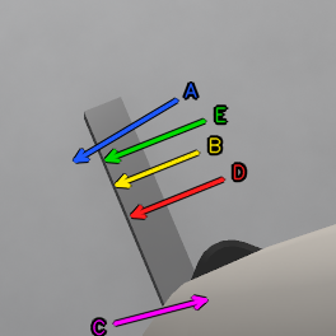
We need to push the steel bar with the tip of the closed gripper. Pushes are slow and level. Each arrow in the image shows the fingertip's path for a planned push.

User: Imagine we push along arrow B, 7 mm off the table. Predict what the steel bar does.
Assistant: It slides, and turns counterclockwise by about 25° (seen from above).
